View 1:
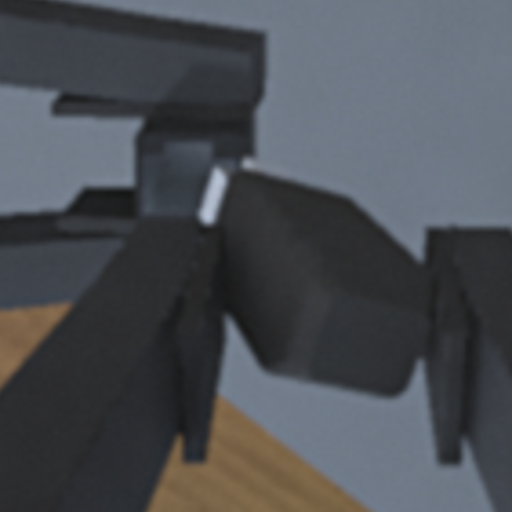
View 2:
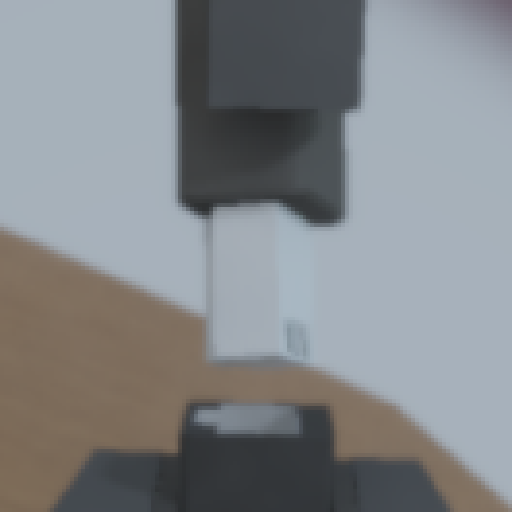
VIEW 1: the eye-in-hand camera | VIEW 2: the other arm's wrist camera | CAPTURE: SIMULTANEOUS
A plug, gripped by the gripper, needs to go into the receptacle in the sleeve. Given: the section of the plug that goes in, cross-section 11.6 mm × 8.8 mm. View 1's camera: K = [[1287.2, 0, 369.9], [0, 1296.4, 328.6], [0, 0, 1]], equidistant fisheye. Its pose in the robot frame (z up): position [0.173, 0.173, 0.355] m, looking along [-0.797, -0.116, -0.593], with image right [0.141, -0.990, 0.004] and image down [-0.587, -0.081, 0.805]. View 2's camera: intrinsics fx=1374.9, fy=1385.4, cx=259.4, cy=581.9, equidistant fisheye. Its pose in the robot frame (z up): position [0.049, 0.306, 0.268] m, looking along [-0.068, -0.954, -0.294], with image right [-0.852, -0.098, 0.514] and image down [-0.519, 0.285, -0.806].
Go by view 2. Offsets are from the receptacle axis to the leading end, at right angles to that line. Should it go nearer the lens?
Yes

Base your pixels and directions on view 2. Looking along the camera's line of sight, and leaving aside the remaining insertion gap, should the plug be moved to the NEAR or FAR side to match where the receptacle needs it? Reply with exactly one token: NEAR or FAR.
NEAR

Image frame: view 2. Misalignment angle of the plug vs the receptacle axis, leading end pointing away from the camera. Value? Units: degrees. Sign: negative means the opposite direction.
-17

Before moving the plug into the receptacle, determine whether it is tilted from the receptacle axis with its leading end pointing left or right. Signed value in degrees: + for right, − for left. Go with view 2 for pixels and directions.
3

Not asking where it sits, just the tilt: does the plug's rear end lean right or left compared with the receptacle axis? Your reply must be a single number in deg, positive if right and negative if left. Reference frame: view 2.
-3

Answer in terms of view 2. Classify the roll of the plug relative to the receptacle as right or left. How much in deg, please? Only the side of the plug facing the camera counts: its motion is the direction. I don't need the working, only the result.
Left, 19 deg

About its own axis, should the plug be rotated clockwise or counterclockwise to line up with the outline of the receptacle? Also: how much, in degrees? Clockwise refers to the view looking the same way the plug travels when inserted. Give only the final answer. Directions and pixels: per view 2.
Counterclockwise, 19 deg

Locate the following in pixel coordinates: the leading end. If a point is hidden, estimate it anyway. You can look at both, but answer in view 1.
(249, 201)

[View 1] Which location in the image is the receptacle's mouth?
(190, 186)

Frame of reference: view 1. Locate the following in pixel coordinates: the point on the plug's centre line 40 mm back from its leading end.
(341, 311)

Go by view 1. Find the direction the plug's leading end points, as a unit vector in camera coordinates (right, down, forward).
[-0.31, -0.36, 0.88]

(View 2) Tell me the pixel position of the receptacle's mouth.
(257, 418)

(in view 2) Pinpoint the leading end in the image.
(266, 363)

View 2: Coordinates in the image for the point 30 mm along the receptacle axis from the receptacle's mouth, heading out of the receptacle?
(267, 96)

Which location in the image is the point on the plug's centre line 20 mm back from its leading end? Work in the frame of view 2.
(263, 166)

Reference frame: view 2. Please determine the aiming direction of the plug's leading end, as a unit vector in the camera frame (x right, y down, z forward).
[0.01, 1.00, 0.05]

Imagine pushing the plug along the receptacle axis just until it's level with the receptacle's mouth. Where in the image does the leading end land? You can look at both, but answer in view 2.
(265, 401)

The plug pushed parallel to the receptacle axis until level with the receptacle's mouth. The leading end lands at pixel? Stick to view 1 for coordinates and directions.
(251, 191)
